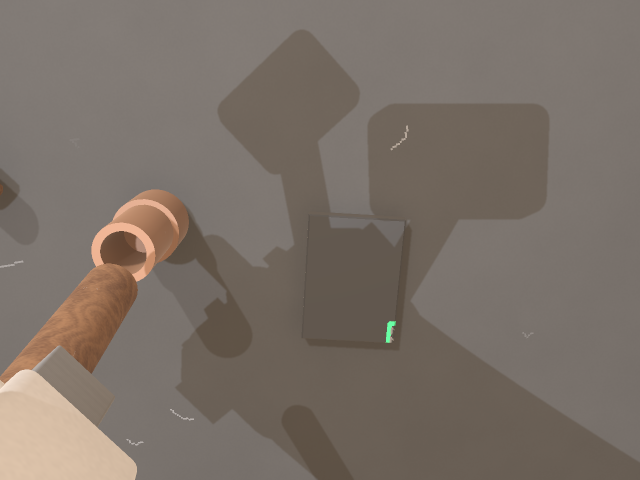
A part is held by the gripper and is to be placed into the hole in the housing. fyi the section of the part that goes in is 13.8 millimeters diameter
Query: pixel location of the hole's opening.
(123, 253)
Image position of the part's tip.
(112, 286)
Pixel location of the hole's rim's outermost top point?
(121, 231)
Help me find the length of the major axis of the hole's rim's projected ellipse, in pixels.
47 px
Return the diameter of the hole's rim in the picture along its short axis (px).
43 px
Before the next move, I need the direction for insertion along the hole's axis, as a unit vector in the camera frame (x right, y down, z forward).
[-0.01, -0.27, 0.96]
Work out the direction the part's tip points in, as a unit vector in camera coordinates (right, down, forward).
[-0.05, -0.31, 0.95]
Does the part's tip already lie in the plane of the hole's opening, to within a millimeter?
No
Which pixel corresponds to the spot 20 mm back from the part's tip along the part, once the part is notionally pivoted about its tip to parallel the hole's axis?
(85, 315)
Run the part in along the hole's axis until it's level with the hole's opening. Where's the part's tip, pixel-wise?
(146, 249)
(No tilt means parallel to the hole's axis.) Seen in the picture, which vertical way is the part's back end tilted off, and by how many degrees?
Down, 2.5°
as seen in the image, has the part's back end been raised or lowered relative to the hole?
it's been lowered.
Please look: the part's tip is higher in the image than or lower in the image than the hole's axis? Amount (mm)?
Higher, 1.2 mm
